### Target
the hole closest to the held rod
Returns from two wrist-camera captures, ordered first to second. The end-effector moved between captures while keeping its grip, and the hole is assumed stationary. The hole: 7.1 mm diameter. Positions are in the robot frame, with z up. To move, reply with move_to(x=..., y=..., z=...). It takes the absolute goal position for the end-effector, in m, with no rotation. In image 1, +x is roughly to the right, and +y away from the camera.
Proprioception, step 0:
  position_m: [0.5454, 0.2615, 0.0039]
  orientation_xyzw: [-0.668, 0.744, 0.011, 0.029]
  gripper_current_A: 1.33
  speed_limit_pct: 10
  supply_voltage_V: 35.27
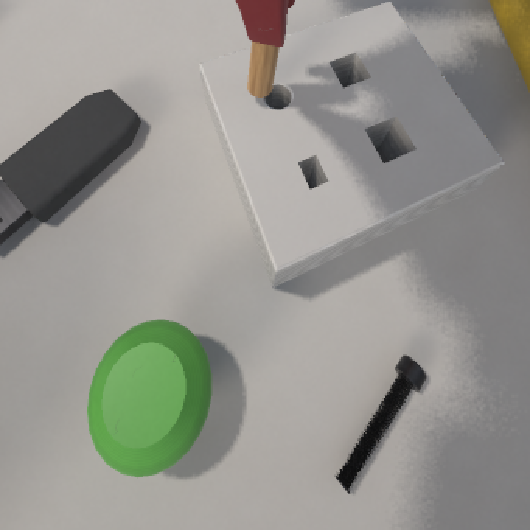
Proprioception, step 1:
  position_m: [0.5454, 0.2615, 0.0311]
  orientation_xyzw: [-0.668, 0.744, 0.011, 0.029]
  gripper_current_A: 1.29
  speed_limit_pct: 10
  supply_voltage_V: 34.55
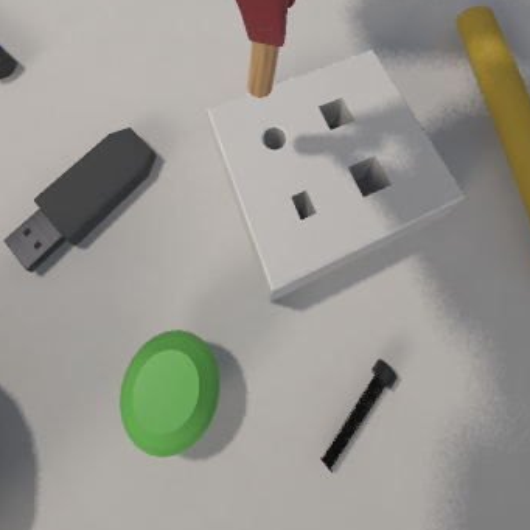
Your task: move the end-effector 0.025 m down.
move_to(x=0.5454, y=0.2615, z=0.0061)
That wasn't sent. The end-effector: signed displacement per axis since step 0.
[0.0000, 0.0000, 0.0272]
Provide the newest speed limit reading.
10%
